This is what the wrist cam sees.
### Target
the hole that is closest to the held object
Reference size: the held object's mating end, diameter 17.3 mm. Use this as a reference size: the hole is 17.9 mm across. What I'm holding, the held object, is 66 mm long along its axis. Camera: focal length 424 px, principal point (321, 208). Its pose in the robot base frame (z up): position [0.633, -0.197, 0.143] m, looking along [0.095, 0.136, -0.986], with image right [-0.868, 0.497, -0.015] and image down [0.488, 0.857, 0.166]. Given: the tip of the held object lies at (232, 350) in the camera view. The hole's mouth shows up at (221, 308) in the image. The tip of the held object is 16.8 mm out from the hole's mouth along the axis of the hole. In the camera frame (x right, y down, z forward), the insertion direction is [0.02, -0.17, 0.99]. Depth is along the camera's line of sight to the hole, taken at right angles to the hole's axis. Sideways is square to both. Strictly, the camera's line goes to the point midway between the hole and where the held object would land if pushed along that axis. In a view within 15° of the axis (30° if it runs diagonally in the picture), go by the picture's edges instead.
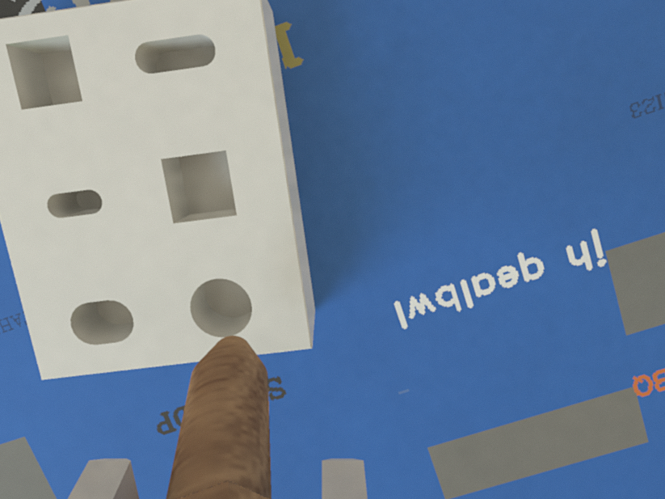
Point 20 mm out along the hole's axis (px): (200, 341)
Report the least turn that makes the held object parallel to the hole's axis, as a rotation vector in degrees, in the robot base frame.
[14, 2, 0]
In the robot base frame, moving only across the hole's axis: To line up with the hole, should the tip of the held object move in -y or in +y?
-y
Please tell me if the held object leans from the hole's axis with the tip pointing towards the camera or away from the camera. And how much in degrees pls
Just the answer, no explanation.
Towards, 5.8°
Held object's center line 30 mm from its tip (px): (223, 458)
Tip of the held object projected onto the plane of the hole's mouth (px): (245, 321)
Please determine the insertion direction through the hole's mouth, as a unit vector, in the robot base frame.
[0.00, 0.00, -1.00]
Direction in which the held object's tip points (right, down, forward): [-0.14, -0.35, 0.93]
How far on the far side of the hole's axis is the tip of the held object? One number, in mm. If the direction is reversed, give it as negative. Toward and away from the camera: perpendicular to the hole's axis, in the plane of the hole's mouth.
0
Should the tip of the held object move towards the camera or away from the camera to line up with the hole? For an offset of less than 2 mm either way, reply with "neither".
neither
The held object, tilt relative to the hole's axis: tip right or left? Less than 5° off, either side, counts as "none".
Left
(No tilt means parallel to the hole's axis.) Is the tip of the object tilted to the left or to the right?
The tip is tilted to the left.
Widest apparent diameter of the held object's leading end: 36 px
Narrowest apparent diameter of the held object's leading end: 28 px
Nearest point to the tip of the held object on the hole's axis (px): (204, 335)
